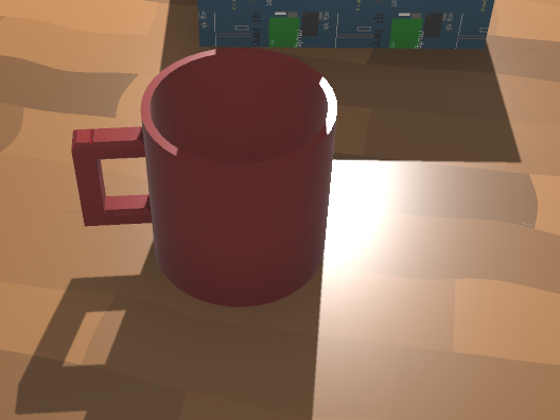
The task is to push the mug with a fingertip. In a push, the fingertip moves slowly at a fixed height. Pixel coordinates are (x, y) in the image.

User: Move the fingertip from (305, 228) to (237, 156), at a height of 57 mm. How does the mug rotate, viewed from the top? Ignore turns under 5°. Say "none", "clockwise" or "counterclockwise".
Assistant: none
